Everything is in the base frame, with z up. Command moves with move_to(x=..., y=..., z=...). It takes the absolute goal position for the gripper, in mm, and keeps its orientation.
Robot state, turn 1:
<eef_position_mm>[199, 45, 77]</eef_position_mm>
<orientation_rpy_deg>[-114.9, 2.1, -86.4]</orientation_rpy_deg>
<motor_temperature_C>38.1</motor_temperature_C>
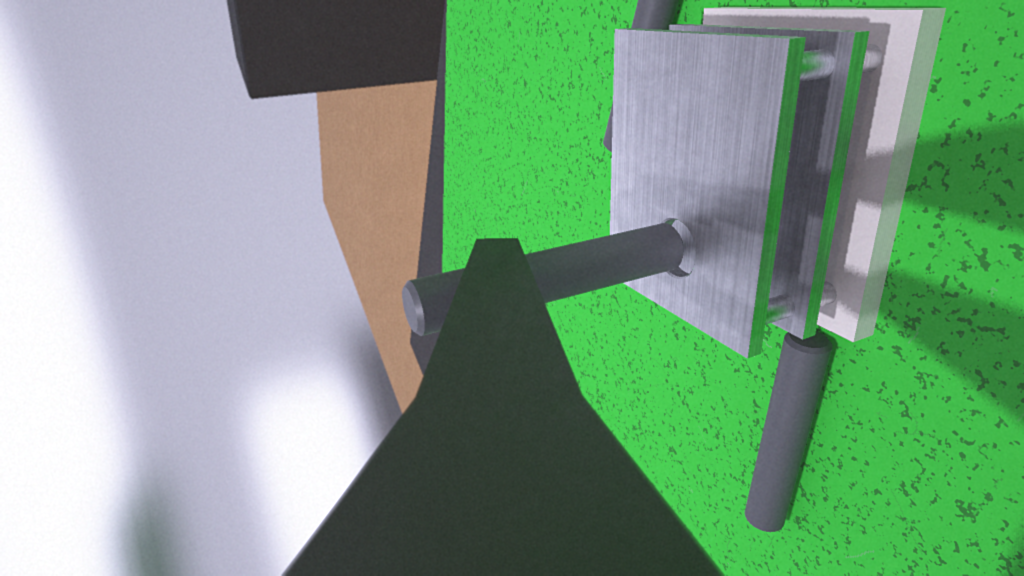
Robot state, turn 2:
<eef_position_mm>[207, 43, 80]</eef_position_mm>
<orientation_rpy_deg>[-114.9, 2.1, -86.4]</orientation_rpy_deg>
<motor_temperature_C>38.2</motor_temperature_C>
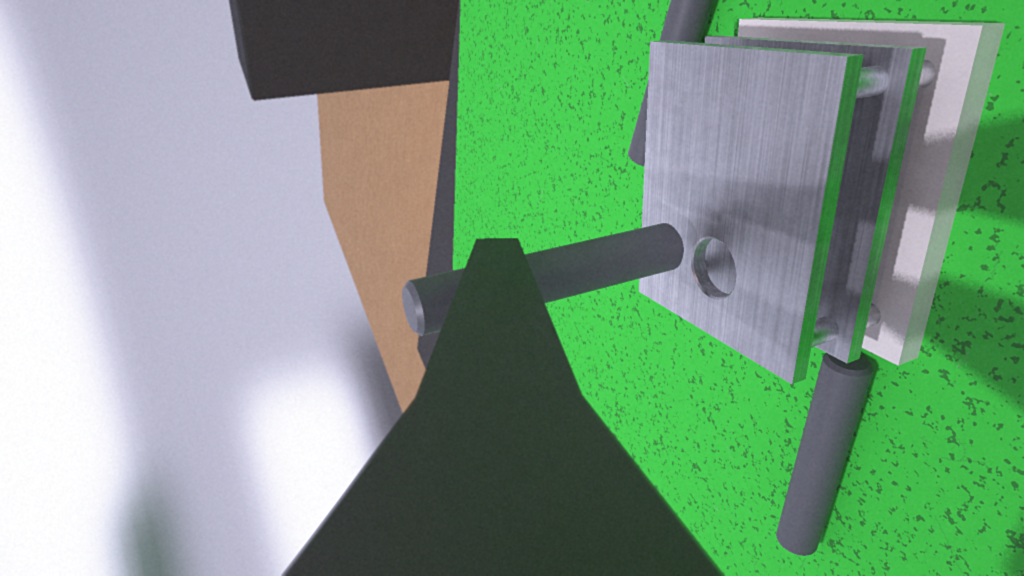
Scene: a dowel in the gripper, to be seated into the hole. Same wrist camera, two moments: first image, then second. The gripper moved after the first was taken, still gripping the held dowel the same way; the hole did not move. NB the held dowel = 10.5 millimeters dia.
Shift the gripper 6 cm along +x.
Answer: move_to(x=267, y=43, z=80)

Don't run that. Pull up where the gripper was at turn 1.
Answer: [199, 45, 77]

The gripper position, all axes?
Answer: [207, 43, 80]
